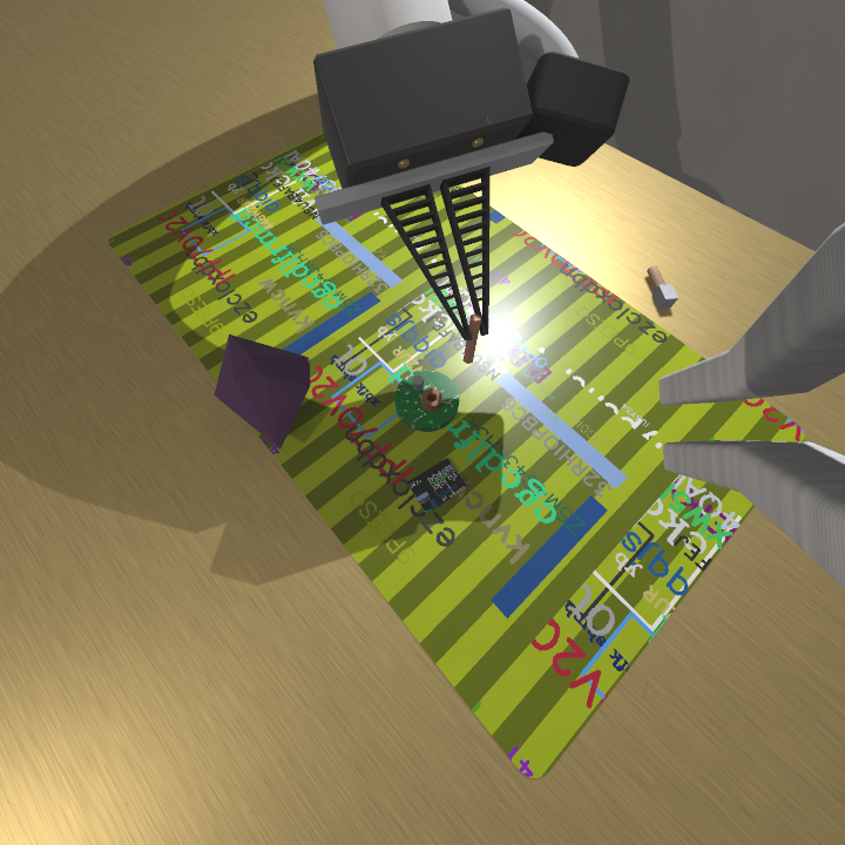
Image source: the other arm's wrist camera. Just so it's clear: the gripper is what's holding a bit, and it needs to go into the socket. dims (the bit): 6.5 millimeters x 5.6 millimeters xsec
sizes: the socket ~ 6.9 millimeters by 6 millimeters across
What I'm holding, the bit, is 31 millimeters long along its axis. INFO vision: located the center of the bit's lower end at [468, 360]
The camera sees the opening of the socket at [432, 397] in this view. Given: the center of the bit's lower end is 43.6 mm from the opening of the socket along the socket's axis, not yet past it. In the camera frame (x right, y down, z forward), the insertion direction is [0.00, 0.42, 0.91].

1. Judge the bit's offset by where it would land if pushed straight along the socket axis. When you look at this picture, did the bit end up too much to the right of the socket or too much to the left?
right

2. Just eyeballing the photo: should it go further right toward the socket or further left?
It should go further left.

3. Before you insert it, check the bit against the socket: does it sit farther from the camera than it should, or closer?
Farther

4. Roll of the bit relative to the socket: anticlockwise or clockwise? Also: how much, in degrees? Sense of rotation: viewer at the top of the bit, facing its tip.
Can't tell exactly from this view: probably between 20 deg clockwise and 13 deg anticlockwise. A closer look or another angle would help.

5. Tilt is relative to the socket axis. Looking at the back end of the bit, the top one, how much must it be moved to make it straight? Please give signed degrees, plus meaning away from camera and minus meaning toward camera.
-11°
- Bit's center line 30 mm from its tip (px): [475, 319]
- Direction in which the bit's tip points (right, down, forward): [-0.04, 0.59, 0.81]
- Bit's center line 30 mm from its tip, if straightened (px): [474, 327]
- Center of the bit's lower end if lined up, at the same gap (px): [433, 361]
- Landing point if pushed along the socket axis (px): [461, 396]
